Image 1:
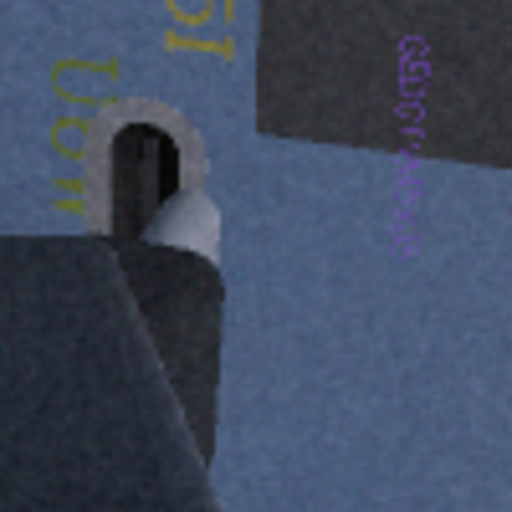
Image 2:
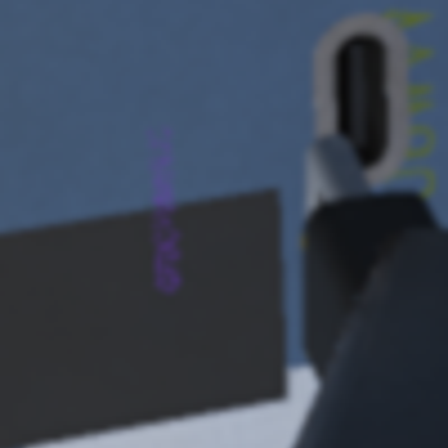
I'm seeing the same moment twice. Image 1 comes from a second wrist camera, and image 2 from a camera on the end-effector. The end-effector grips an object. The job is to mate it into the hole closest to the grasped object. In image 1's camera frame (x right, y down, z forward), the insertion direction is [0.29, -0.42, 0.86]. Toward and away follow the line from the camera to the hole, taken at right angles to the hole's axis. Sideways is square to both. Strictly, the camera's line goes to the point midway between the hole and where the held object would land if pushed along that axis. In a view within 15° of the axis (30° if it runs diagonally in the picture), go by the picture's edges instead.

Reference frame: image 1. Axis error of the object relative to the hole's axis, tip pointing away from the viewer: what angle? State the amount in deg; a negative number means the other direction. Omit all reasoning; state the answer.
3
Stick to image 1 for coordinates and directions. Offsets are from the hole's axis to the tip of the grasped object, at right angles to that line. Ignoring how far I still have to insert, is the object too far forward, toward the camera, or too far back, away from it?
It's too far forward.
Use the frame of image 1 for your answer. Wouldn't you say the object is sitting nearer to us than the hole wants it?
Yes
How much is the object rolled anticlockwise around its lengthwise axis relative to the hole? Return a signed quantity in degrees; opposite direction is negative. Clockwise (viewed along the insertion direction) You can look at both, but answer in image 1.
-1
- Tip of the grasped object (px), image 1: (188, 278)
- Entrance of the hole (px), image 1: (144, 213)
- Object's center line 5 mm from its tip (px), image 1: (155, 329)
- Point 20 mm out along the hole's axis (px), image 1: (1, 448)
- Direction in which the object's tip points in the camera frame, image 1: [0.29, -0.36, 0.88]
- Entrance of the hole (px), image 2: (361, 102)
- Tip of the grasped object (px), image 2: (326, 195)
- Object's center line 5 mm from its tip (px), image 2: (351, 248)
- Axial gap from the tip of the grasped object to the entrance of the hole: 0.007 m
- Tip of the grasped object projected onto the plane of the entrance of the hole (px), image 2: (294, 132)
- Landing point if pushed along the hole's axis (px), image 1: (233, 200)
